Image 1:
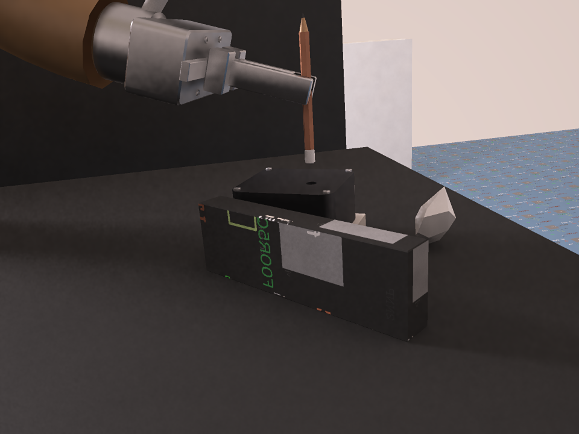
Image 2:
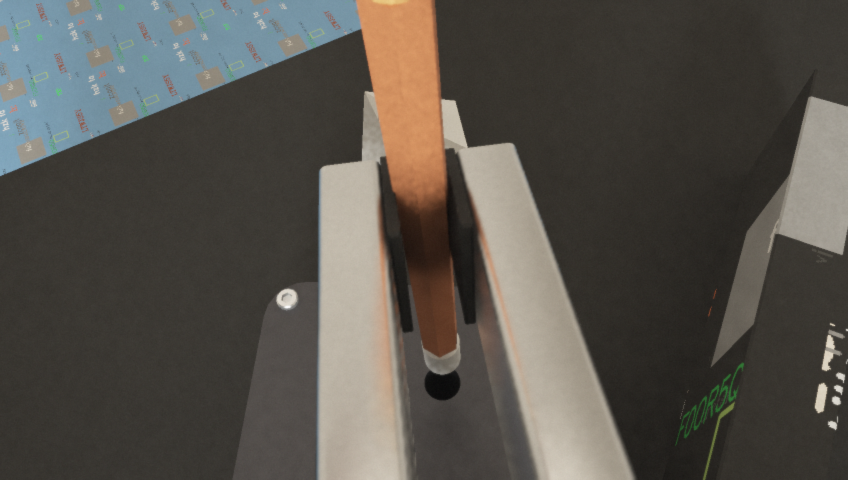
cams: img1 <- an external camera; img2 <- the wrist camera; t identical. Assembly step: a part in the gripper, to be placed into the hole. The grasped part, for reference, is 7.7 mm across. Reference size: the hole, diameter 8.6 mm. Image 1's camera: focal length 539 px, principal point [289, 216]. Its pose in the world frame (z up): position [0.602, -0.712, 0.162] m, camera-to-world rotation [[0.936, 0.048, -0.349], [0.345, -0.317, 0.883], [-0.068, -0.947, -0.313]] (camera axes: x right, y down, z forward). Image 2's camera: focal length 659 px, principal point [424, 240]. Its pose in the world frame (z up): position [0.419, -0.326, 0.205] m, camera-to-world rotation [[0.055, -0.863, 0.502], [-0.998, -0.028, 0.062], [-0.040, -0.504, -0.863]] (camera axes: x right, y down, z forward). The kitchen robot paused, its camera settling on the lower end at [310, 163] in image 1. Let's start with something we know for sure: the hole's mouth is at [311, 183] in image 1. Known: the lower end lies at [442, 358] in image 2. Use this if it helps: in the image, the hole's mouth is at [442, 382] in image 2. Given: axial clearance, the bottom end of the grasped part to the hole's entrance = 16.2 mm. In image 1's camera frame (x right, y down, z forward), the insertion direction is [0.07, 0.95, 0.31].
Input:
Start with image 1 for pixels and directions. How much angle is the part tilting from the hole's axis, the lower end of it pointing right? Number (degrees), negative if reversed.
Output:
-1
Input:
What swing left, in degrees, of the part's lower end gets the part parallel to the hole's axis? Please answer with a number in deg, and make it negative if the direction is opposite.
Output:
-1
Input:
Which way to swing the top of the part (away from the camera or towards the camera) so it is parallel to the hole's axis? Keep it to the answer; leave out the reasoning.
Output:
Towards
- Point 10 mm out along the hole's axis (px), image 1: [310, 170]
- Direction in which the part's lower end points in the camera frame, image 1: [0.06, 0.96, 0.29]
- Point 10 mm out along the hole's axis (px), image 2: [441, 368]
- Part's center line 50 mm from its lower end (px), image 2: [427, 242]
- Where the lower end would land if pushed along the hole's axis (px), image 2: [443, 382]
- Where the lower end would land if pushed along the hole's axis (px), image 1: [311, 183]
